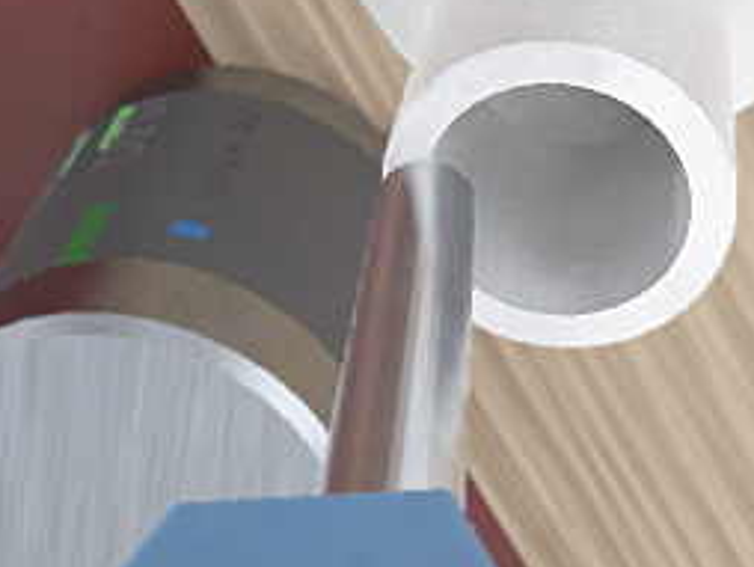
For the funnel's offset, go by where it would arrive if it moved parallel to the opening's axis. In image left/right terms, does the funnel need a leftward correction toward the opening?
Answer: No
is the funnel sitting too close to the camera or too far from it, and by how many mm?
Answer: too far from the camera, 2 mm
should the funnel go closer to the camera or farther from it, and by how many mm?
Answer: closer to the camera, 2 mm
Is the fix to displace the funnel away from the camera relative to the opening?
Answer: No
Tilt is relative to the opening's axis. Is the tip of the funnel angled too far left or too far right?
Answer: Too far left
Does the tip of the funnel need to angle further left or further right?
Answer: Further right
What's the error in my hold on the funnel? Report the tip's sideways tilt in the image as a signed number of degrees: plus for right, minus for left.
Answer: -4°
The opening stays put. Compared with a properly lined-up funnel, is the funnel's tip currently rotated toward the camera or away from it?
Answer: The tip is rotated 4° toward the camera.
